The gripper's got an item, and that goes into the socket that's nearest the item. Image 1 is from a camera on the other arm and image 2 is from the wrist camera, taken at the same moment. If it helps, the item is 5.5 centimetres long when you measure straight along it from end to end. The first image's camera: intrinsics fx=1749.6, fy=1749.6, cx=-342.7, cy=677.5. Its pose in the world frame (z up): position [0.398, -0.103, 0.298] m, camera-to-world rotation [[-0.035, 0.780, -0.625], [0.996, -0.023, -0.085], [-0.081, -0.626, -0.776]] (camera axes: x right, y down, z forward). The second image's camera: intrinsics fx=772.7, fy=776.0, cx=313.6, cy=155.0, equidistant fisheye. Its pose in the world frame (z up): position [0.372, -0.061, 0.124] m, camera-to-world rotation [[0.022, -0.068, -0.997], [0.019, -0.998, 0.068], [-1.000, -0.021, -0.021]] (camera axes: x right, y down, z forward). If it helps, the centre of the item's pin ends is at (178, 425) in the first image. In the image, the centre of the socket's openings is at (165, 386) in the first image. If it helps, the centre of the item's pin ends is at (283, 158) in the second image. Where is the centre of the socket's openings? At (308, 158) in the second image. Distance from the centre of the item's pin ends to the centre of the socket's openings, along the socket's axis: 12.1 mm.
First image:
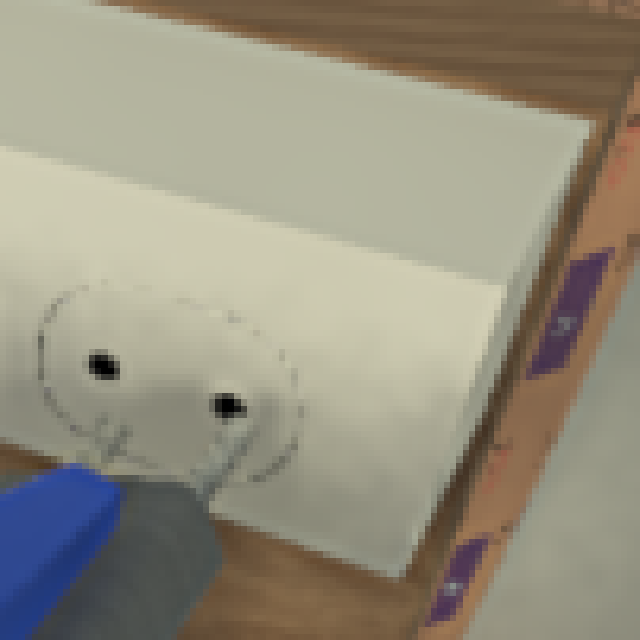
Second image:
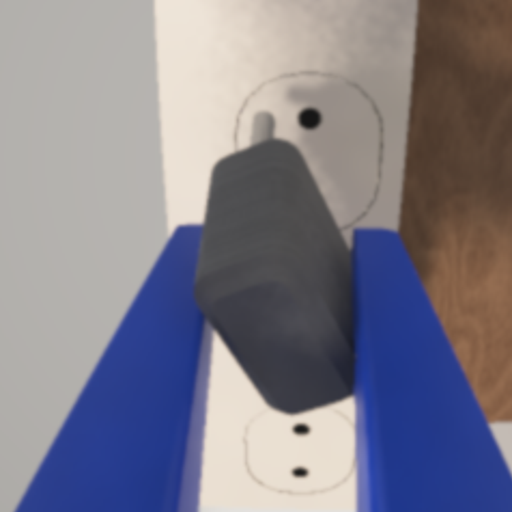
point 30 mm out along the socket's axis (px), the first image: (78, 519)
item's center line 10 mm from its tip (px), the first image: (145, 470)
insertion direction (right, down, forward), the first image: [0.54, -0.68, 0.49]
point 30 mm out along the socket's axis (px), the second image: (309, 232)
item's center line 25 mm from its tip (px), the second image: (283, 231)
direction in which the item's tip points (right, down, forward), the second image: [-0.03, -0.50, 0.86]
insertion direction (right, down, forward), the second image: [-0.01, -0.45, 0.89]
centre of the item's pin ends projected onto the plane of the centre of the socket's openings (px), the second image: (285, 132)
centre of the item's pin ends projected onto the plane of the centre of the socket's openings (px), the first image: (212, 372)
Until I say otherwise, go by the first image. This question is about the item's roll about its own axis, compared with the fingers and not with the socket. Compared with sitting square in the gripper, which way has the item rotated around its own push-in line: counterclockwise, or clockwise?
It has rotated counterclockwise, by 25 degrees.
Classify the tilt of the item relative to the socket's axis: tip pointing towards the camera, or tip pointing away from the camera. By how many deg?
2° towards
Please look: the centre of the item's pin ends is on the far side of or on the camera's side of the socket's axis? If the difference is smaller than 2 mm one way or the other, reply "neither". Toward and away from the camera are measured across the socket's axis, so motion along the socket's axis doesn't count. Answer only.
camera's side
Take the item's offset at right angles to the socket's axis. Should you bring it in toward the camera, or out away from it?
Out away from it
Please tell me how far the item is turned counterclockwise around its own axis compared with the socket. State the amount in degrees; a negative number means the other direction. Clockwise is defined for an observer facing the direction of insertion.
25
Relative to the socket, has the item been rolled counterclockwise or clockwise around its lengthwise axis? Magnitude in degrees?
25° counterclockwise
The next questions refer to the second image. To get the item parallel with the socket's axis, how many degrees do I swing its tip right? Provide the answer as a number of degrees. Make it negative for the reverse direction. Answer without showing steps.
1
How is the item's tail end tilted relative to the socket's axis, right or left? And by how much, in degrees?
1° right
